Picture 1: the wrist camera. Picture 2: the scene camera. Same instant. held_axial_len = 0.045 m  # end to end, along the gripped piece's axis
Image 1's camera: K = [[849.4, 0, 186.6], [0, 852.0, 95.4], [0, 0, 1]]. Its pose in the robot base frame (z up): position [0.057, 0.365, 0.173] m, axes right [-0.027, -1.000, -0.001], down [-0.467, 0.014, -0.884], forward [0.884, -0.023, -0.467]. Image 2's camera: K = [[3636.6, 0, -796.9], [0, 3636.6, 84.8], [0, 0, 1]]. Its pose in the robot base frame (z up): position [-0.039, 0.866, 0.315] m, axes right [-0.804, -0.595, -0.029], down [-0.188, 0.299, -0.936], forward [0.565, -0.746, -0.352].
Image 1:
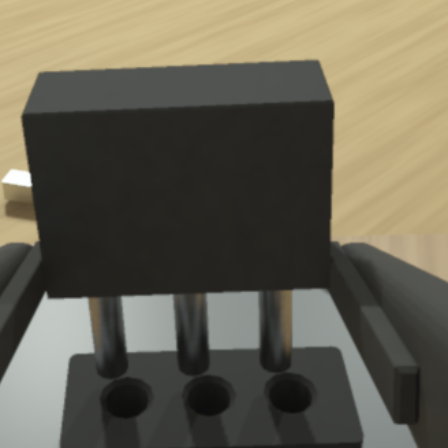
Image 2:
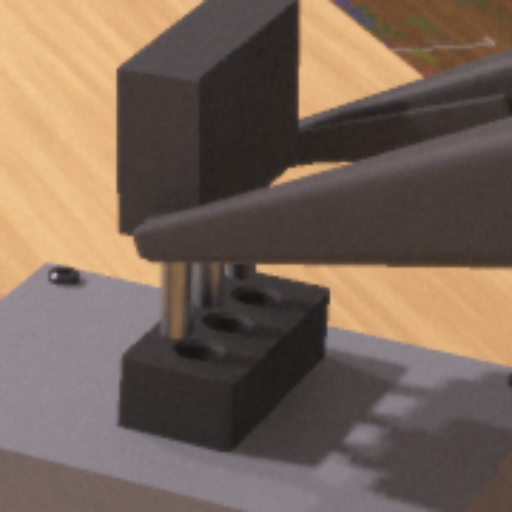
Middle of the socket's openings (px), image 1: (209, 395)
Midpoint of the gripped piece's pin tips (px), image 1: (193, 364)
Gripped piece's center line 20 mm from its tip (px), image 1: (187, 251)
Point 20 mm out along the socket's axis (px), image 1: (210, 288)
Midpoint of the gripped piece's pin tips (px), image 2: (209, 302)
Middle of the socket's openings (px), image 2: (228, 322)
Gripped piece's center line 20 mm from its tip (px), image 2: (209, 183)
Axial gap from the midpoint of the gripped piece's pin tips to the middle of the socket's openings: 4 mm
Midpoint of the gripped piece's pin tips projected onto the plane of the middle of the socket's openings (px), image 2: (207, 323)
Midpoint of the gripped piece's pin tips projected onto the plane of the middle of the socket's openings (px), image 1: (193, 382)
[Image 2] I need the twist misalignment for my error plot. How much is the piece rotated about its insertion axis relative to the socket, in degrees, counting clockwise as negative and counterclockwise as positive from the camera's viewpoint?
-2°
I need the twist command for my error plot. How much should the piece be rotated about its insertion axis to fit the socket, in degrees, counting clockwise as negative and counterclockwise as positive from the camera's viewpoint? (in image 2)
2°
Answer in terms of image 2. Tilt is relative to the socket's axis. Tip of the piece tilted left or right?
Right
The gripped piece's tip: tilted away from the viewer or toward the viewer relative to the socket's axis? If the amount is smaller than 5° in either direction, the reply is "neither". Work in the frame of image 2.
neither
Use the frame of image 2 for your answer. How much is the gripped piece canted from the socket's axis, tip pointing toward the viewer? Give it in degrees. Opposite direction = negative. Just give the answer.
-1
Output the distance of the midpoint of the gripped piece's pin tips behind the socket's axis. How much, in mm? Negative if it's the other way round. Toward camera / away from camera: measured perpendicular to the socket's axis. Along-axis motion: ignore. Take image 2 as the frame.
-1
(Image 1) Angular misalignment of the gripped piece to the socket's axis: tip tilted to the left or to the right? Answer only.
Right
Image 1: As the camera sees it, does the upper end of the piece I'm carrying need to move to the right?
Yes
